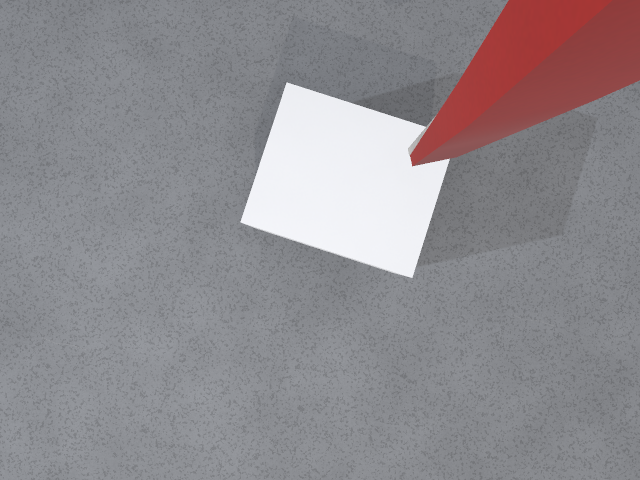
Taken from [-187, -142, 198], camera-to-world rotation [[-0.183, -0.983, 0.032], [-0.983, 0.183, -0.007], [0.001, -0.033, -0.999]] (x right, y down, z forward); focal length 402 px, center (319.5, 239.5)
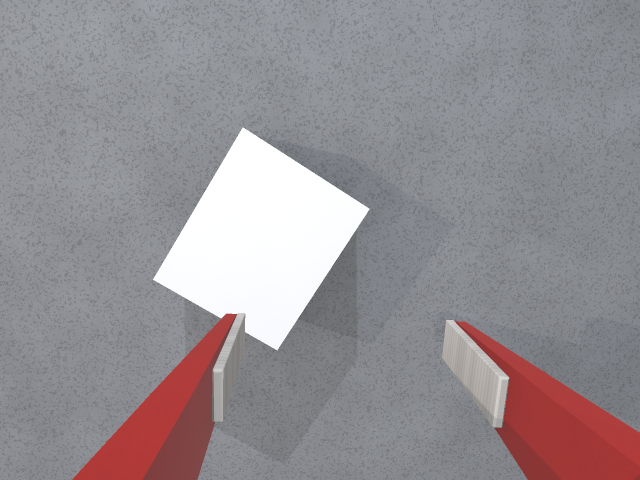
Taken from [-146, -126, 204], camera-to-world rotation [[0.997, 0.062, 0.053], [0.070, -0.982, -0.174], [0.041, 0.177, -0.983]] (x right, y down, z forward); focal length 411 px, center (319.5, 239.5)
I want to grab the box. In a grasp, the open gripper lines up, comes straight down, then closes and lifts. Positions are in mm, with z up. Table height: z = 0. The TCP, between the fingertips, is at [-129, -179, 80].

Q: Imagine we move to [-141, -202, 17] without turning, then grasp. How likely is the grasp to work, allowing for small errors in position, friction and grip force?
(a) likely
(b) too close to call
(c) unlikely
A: c

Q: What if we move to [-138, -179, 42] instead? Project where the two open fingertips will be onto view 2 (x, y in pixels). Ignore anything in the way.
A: [235, 294] and [391, 299]

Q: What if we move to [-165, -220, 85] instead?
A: [124, 453] and [325, 457]

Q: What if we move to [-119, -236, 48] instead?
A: [275, 430] and [425, 433]
